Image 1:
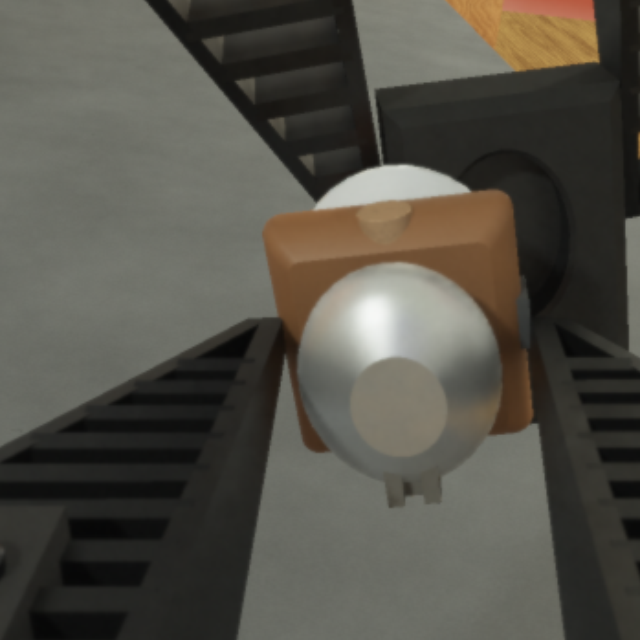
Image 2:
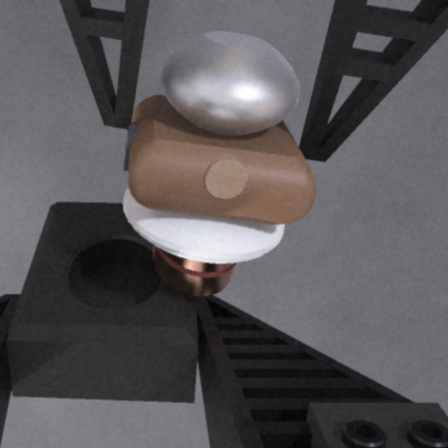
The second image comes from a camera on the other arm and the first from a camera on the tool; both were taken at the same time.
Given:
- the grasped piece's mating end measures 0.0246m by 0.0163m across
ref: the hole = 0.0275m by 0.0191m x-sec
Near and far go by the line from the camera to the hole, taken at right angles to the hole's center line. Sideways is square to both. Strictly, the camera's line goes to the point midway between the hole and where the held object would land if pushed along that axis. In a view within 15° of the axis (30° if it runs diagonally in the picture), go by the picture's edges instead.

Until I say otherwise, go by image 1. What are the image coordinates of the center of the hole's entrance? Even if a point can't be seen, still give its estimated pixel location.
(508, 243)

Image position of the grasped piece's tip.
(405, 253)

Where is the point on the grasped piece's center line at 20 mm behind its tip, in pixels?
(402, 314)

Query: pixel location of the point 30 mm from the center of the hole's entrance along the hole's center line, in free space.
(553, 327)

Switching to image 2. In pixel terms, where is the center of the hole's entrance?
(115, 268)

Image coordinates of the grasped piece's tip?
(192, 264)

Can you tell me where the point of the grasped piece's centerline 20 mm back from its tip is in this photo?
(211, 171)

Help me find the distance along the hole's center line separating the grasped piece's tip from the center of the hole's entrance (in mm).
2.2

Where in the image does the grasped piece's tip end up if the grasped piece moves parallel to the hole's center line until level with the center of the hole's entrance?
(191, 274)

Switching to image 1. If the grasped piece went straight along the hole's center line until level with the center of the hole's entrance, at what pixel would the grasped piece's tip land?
(403, 248)

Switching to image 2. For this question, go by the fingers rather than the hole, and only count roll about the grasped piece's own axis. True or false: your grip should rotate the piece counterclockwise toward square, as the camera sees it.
False

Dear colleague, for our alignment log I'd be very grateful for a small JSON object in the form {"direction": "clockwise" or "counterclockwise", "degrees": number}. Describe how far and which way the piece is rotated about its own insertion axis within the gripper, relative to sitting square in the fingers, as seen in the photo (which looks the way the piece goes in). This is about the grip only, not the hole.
{"direction": "counterclockwise", "degrees": 7}

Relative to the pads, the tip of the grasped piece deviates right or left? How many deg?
0°

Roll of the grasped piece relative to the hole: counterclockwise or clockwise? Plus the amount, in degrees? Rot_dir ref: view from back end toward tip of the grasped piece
2° counterclockwise

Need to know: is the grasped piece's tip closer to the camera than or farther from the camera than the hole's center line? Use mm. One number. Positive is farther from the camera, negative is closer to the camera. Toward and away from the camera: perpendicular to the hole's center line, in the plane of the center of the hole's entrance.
-1.7

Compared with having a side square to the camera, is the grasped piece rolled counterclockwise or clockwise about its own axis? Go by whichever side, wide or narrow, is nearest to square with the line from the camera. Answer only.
counterclockwise

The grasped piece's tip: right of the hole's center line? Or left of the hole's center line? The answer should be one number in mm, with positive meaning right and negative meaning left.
15.5

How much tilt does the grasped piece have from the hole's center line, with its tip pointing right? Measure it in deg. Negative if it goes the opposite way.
-7

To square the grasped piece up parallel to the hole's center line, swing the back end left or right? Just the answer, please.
left

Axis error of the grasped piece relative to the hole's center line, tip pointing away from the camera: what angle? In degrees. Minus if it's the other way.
-2

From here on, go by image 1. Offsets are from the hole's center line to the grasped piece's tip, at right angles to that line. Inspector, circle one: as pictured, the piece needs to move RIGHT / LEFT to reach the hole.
Right
